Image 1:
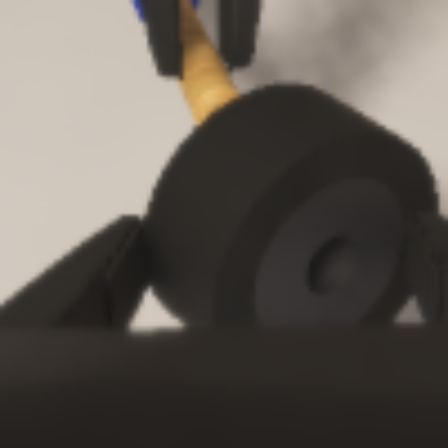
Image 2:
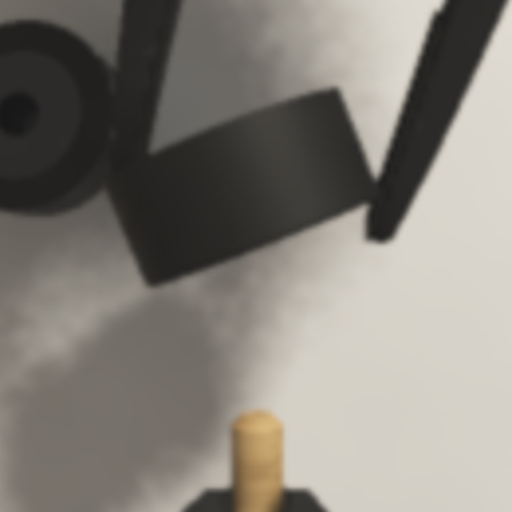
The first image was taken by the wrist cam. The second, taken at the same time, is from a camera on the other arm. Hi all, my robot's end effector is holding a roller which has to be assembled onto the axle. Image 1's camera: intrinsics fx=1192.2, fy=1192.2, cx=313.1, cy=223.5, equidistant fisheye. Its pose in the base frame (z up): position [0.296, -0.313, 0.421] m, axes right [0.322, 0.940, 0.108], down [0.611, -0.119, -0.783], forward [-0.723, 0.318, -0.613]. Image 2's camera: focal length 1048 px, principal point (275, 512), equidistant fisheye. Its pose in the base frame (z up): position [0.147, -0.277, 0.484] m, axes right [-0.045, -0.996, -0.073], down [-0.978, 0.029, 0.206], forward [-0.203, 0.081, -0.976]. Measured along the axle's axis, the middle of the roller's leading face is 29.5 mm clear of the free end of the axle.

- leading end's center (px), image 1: (254, 207)
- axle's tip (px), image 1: (221, 115)
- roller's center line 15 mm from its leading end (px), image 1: (313, 251)
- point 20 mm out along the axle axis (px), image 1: (247, 171)
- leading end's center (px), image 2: (264, 241)
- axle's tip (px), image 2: (257, 413)
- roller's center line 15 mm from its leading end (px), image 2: (230, 159)
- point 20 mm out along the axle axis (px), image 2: (256, 298)
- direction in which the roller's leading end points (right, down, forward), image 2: [0.37, 0.89, 0.28]
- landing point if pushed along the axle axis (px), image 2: (264, 412)
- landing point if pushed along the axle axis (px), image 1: (214, 121)
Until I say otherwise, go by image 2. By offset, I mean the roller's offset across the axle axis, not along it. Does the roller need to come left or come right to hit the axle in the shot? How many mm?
Left, 1 mm
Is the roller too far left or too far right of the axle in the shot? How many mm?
Right, 1 mm
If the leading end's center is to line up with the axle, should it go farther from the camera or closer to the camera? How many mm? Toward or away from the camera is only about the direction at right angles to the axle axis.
closer, 1 mm
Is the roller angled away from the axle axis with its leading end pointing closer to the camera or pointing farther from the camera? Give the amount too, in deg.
closer, 1.0 degrees
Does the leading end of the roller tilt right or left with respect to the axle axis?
right
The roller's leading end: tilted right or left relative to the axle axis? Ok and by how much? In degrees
right, 21.6 degrees
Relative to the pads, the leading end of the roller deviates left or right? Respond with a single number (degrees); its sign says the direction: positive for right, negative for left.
36.7
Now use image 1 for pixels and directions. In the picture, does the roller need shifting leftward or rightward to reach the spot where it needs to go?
It needs shifting rightward.
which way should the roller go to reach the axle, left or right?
right
